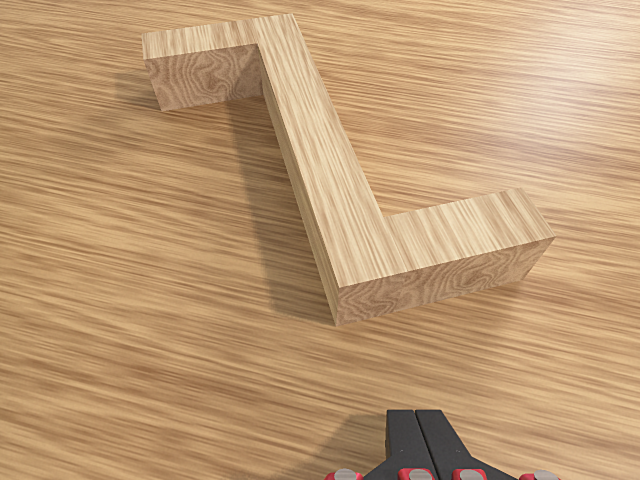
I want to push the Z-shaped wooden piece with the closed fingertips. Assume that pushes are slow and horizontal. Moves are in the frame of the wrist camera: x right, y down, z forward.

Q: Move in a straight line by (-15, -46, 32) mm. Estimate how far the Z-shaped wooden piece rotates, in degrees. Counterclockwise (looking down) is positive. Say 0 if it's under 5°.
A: 0
